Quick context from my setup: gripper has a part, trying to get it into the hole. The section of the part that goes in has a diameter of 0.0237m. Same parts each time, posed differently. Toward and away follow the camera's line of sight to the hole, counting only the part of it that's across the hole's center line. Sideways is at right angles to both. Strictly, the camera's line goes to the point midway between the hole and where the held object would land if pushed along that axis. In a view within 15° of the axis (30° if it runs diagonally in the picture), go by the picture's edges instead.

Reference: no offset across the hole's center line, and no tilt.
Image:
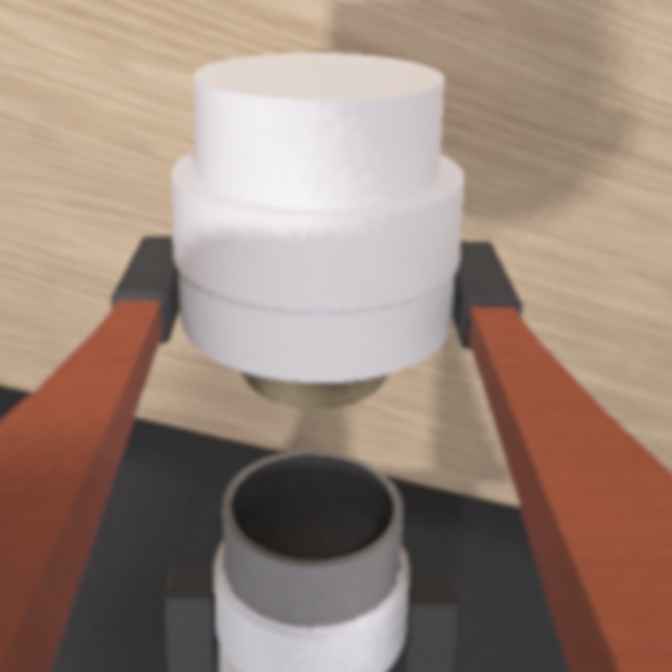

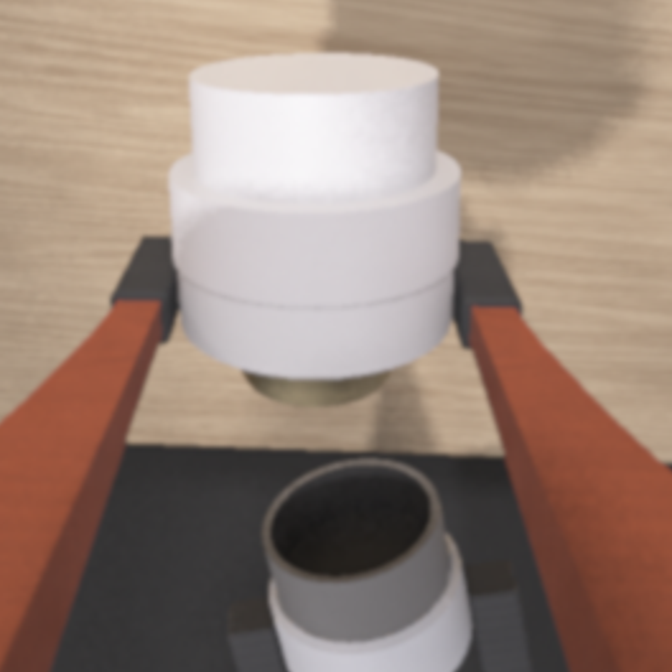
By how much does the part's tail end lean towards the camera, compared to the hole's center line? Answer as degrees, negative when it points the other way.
0

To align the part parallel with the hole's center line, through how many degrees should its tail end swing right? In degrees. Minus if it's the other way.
-11

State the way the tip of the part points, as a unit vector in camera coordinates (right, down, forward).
[0.01, 0.97, 0.26]

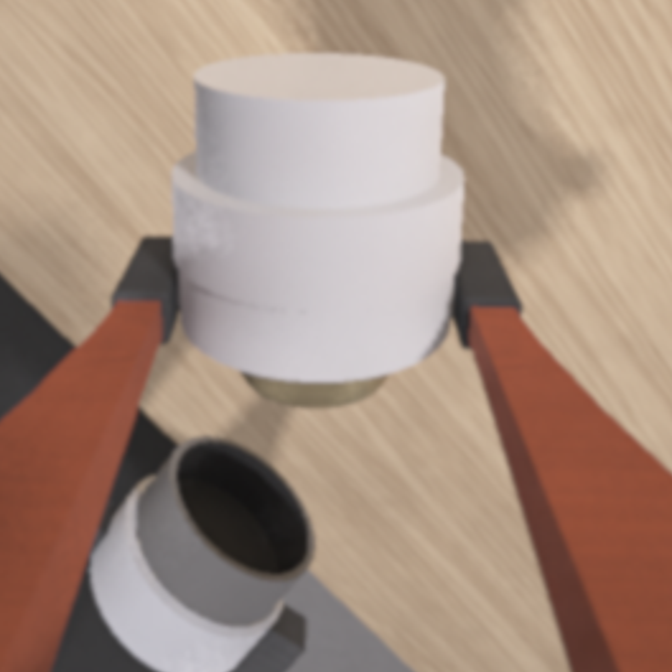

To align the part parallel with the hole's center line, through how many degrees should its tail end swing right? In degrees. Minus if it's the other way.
33

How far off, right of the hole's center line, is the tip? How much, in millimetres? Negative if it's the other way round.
-4.8

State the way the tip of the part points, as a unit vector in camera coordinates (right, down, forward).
[-0.01, 0.96, 0.28]

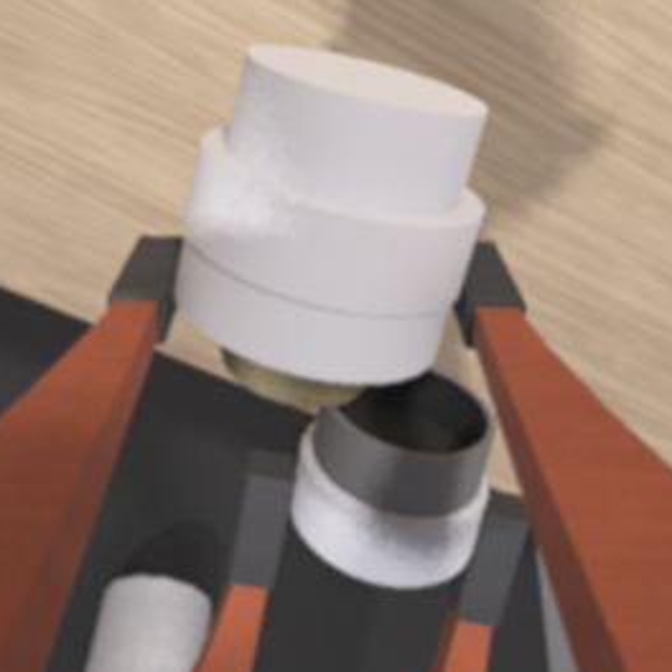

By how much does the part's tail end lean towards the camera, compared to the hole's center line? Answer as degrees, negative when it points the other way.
-3

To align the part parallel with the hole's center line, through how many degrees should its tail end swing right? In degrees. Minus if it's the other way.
-3

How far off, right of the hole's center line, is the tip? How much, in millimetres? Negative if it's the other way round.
-19.7

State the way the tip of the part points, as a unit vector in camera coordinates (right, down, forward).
[-0.23, 0.94, 0.25]

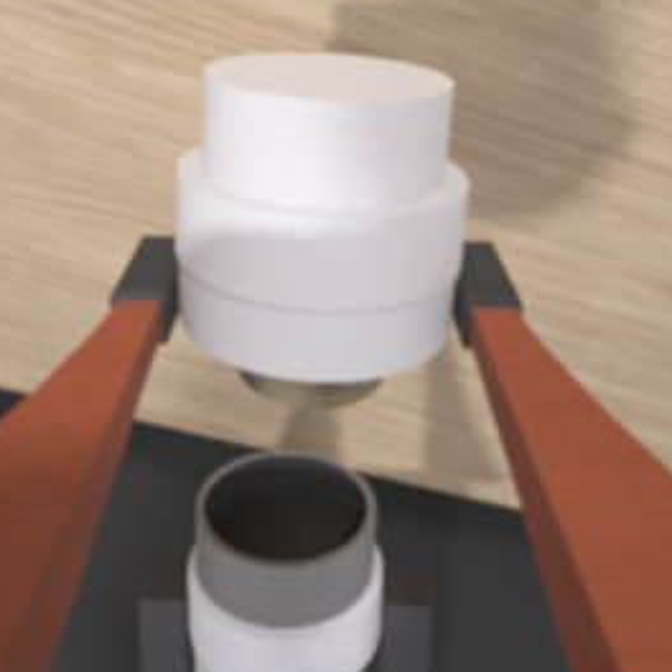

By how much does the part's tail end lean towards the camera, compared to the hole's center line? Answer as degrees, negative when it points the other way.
0

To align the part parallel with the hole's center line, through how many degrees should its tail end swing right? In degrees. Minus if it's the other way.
-2

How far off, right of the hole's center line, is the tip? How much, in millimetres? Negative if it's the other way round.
3.8

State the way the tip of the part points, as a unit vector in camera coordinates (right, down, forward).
[-0.05, 0.96, 0.28]

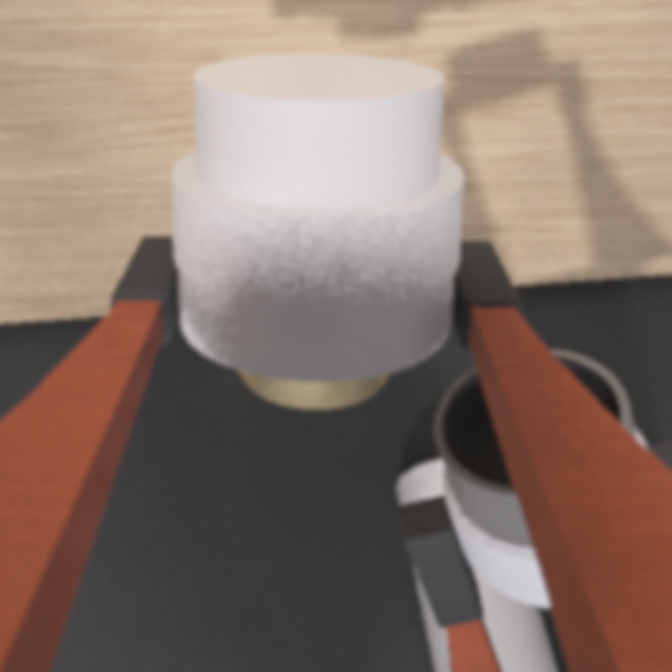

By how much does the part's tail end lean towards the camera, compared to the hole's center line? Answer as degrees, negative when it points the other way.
-10

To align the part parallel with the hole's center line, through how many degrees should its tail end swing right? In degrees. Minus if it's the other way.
-19

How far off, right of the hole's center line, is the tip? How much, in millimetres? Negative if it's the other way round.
-29.0

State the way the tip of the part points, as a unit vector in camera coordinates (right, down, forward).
[-0.01, 0.96, 0.28]

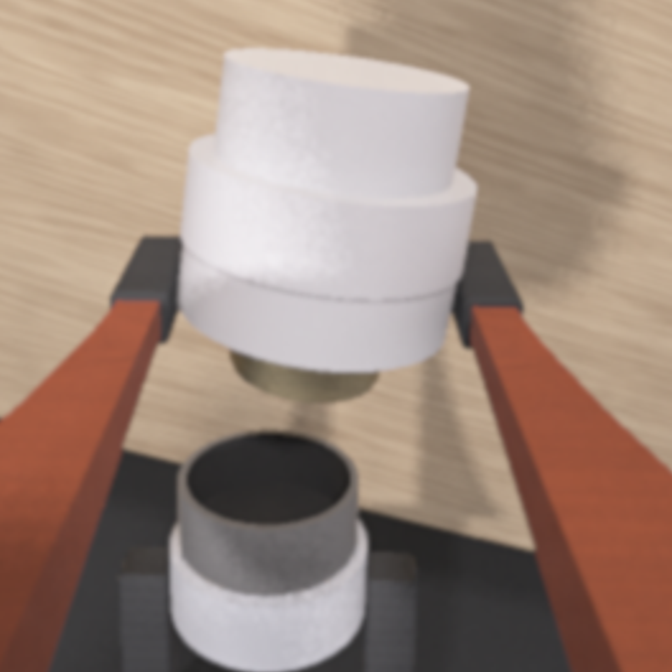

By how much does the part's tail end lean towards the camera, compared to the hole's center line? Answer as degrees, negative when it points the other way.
0

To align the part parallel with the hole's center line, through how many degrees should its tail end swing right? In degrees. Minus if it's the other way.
-7

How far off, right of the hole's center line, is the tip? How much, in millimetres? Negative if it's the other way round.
5.4

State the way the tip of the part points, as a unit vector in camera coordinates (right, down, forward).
[-0.13, 0.97, 0.22]

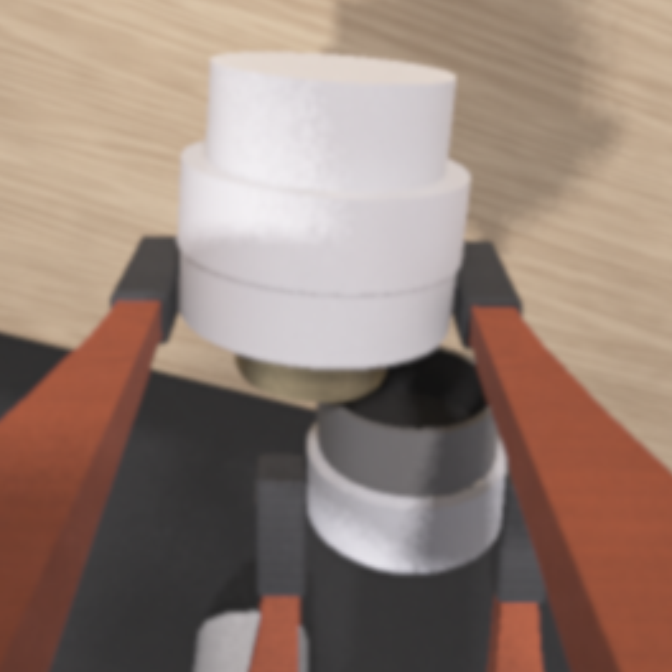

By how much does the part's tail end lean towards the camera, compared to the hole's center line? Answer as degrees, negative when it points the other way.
-4

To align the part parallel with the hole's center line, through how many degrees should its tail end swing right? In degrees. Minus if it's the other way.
-3

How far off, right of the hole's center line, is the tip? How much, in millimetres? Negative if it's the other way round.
-15.8

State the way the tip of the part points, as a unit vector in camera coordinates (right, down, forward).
[-0.07, 0.98, 0.21]
